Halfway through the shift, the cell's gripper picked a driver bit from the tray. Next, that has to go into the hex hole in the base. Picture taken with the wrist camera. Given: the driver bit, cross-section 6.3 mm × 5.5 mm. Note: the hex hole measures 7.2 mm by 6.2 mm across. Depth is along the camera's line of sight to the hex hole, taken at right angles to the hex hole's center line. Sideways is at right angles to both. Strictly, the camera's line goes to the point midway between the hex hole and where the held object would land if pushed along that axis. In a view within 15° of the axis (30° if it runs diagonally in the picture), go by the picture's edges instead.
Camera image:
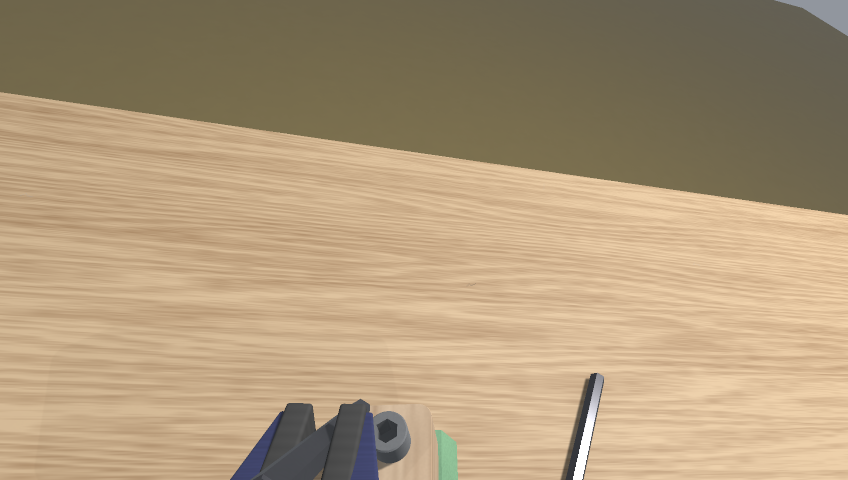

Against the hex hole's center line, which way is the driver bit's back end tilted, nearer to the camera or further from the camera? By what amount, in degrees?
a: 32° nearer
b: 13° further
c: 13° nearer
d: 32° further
a

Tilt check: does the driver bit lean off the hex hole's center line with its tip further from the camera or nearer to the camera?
further

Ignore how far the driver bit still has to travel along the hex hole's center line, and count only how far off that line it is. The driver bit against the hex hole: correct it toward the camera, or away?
toward the camera

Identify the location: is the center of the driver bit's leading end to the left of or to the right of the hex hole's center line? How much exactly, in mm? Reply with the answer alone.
left, 4.5 mm

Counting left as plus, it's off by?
4.5 mm

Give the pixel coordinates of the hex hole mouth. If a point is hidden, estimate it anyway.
[386, 430]

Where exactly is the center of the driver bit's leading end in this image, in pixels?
[360, 409]

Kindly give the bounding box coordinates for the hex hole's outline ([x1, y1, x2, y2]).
[375, 419, 397, 442]

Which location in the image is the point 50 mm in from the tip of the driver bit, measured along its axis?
[318, 448]

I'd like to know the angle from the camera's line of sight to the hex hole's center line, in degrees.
25°

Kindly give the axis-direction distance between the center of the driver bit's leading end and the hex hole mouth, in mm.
4.9 mm

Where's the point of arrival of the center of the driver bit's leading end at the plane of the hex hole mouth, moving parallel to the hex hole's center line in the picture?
[363, 417]
